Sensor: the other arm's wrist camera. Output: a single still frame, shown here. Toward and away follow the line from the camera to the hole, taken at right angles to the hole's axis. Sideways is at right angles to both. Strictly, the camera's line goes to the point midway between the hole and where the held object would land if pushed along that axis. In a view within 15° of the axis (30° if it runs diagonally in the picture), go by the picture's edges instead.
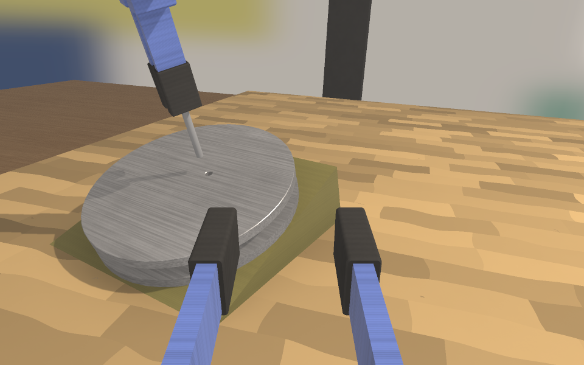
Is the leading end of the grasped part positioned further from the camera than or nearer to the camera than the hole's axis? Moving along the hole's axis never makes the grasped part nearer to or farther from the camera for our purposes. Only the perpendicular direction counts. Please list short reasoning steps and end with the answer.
Leading end at [200, 156], hole at [208, 173]
Gap along the axis ≈ 13.4 mm
Pushed straight in, it lands at [204, 170]
Its miss has a component of 4.0 px further from the camera
Scale that way ≈ 0.72 px/mm
Offset = 4.0 / 0.72 = 5.6 mm
Answer: Further
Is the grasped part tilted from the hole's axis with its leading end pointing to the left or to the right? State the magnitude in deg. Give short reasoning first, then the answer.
Leading end at [200, 156]
30 mm back along its center line: [188, 120]
If it were straight, that would be at [188, 120]
The difference has a component of 0.0 px to the right
At about 1.46 px/mm, that's 0.0 / 1.46 = 0.0 mm
Its back end leans asin(0.0 / 30) = 0° that way
Answer: 0°
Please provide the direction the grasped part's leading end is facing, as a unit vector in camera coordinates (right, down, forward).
[0.14, 0.78, 0.61]
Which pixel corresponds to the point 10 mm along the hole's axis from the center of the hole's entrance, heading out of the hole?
[205, 162]
